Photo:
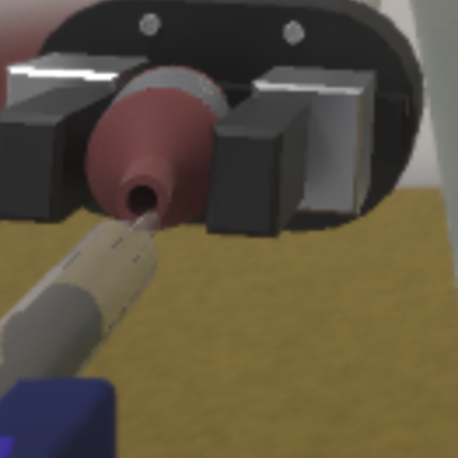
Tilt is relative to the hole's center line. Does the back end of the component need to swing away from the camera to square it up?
No
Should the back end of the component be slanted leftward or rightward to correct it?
It should be slanted rightward.
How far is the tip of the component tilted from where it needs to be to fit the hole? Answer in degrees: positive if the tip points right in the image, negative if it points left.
+10°
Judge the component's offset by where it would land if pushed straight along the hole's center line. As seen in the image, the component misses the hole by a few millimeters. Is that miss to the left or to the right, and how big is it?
To the right, 2.5 mm
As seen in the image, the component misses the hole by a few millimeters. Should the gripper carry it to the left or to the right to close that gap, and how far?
To the left, 2.5 mm
